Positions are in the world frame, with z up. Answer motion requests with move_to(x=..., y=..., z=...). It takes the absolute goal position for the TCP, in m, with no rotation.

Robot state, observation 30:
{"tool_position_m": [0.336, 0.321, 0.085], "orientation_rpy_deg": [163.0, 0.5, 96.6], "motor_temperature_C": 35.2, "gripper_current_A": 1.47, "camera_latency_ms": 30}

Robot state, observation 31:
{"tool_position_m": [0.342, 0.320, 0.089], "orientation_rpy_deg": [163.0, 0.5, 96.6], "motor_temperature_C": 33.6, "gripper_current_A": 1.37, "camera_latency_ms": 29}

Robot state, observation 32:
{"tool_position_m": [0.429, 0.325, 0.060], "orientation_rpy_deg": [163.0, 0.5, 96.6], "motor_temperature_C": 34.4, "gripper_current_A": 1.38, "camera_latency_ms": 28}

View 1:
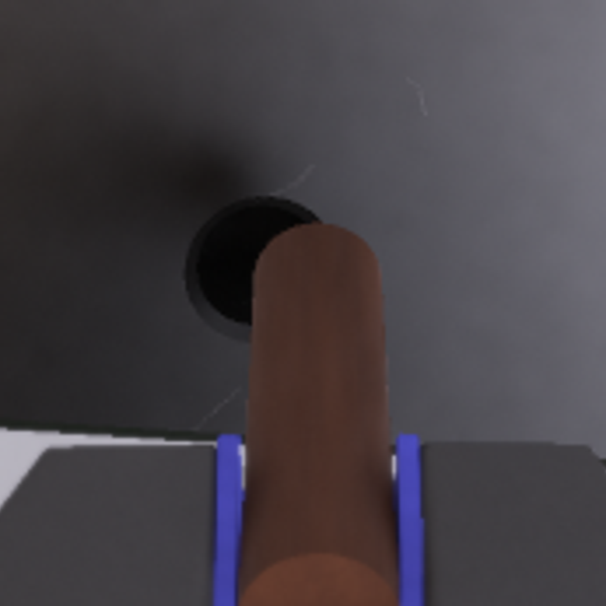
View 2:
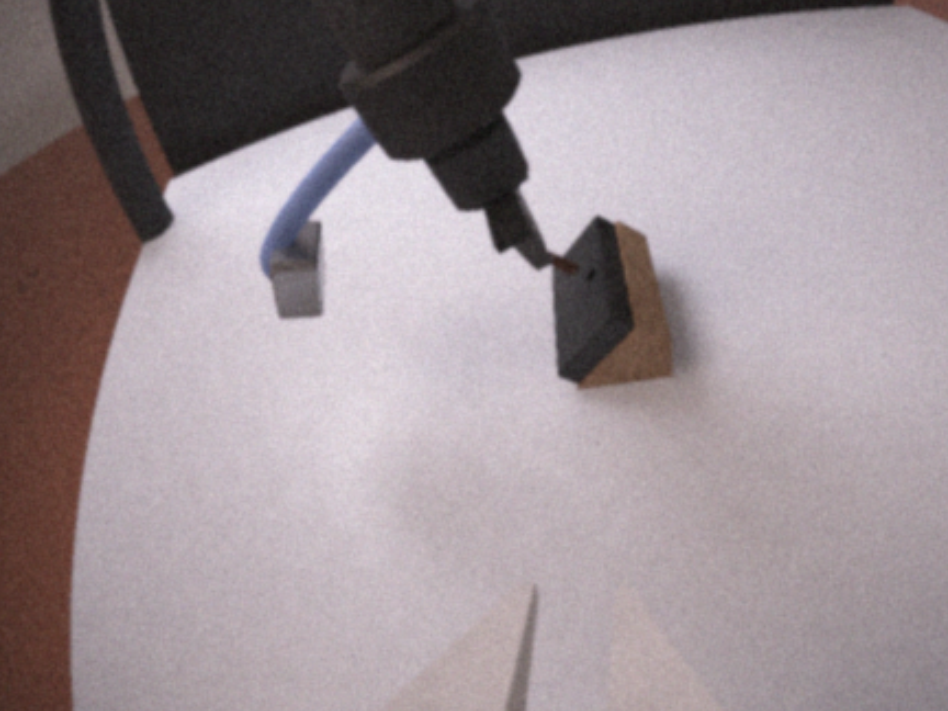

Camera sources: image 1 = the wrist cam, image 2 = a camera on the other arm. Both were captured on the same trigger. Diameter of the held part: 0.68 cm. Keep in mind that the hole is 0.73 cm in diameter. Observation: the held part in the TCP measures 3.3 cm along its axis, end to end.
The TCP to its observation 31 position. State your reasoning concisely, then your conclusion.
Now at [0.429, 0.325, 0.060]
Move by [-0.087, -0.005, 0.029]
x: 0.429 - 0.087 = 0.342
y: 0.325 - 0.005 = 0.320
z: 0.060 + 0.029 = 0.089
Final answer: move_to(x=0.342, y=0.320, z=0.089)

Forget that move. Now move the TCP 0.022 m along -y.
move_to(x=0.429, y=0.303, z=0.060)
